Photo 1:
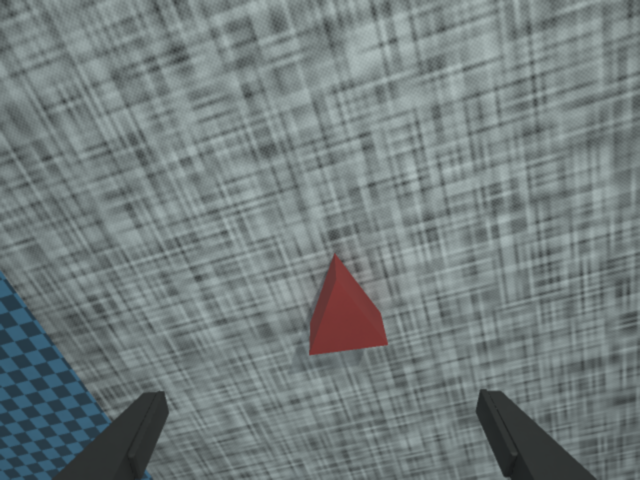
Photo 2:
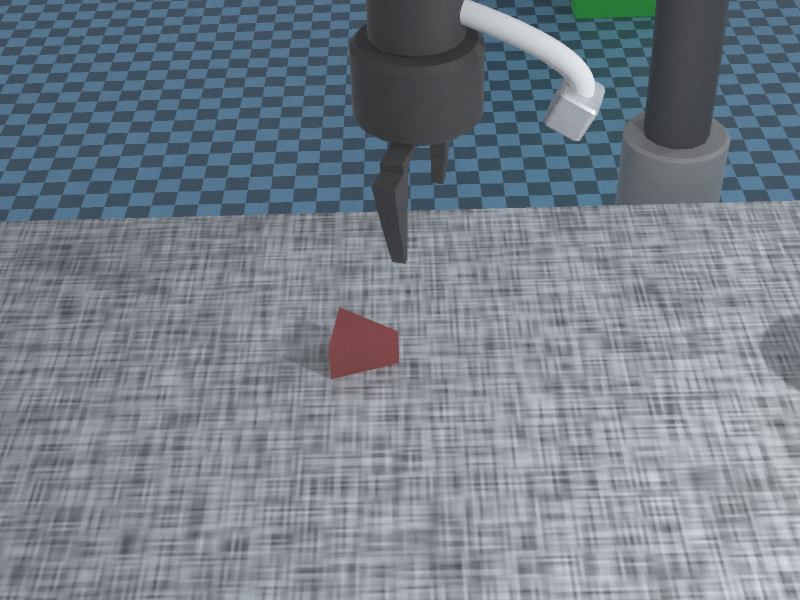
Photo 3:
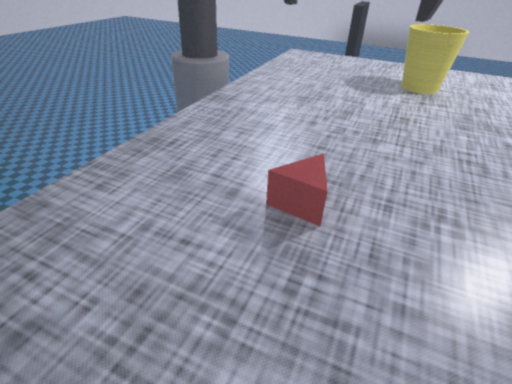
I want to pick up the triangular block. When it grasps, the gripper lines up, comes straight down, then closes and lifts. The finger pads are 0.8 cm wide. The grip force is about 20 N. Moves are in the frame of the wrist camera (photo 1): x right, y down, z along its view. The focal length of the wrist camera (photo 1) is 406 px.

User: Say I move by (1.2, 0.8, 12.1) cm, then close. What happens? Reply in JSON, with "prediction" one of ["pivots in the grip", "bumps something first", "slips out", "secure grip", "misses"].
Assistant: {"prediction": "secure grip"}

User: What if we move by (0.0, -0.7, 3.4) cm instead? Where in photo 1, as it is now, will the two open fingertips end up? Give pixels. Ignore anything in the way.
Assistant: (203, 341) and (439, 340)

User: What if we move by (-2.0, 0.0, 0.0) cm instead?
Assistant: (95, 401) and (404, 399)

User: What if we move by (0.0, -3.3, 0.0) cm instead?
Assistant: (167, 281) and (476, 279)
